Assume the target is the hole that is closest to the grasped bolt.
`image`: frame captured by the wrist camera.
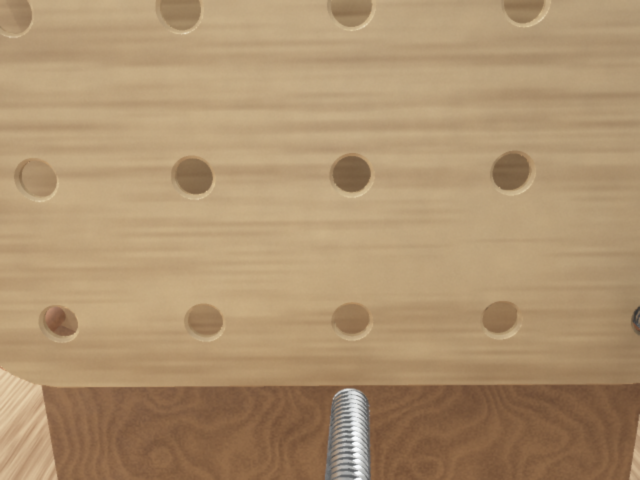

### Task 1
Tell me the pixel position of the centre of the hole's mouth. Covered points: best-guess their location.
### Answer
[352, 321]
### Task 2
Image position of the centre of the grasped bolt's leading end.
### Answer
[350, 403]
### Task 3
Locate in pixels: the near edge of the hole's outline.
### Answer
[351, 305]
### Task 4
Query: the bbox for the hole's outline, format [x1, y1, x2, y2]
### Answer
[334, 305, 369, 337]
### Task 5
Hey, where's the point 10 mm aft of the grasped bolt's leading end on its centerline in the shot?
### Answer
[349, 444]
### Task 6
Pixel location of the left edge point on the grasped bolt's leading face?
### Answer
[331, 404]
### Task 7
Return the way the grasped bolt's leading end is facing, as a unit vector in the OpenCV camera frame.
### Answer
[0.07, -0.29, 0.95]
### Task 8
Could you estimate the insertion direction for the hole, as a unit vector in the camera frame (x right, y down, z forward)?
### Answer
[0.02, -0.29, 0.96]
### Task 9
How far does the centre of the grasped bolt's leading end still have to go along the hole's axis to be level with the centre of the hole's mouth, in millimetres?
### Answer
24.6 mm
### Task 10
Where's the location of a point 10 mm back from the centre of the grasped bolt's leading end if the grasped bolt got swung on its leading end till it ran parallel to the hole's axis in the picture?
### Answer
[352, 443]
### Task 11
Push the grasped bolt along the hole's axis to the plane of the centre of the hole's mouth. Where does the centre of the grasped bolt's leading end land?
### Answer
[346, 333]
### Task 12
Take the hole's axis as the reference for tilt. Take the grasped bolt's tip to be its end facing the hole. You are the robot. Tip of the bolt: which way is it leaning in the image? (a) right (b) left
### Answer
a
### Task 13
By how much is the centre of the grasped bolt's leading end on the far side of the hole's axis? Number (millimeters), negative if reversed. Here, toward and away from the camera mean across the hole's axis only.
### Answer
+2.4
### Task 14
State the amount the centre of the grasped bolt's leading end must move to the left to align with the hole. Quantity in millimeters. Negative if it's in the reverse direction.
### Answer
-1.3
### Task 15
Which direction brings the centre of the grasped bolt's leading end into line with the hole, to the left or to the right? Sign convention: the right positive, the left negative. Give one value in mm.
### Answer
+1.3
